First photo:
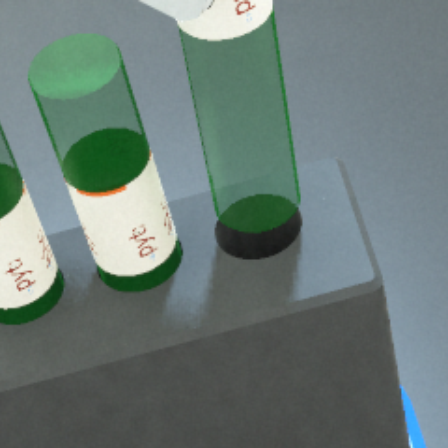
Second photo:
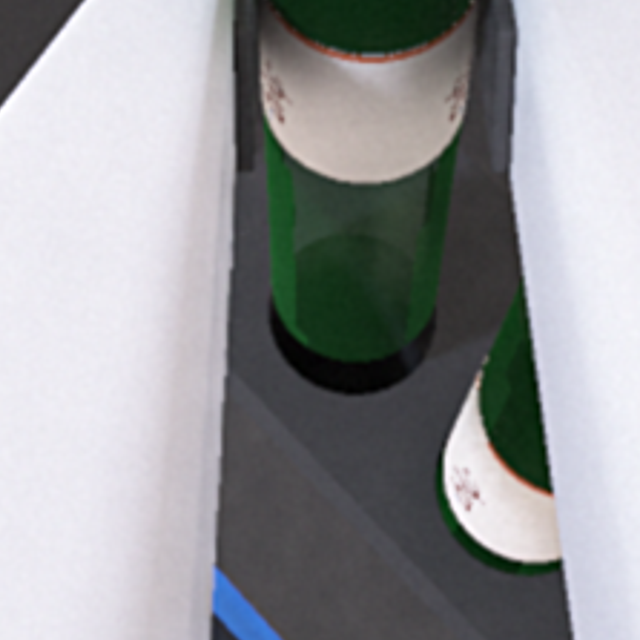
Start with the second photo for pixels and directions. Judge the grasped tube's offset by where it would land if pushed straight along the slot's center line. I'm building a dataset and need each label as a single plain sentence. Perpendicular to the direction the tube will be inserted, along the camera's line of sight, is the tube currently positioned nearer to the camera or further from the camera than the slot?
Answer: It is positioned further from the camera.

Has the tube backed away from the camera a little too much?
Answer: Yes

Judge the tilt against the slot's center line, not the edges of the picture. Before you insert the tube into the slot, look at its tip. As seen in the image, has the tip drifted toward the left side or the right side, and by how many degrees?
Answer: The right side, 4 degrees

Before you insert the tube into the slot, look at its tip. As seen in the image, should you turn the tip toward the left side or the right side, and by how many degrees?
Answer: The left side, 4 degrees

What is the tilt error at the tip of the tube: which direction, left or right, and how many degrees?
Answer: Right, 4°
